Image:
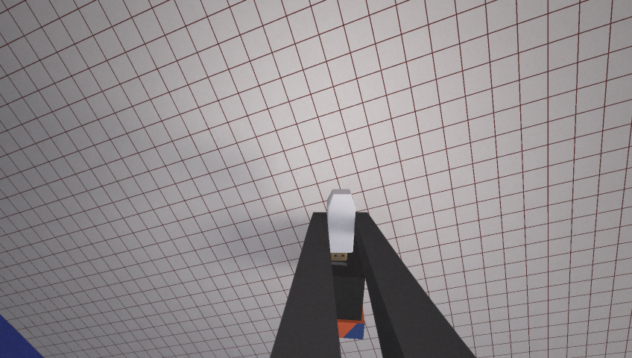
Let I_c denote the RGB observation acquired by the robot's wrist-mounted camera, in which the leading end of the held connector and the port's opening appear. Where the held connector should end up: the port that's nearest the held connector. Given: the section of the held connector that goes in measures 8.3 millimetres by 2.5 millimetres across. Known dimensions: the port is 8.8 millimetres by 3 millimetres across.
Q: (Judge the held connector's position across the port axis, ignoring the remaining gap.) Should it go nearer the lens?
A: No
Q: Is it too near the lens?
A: Yes
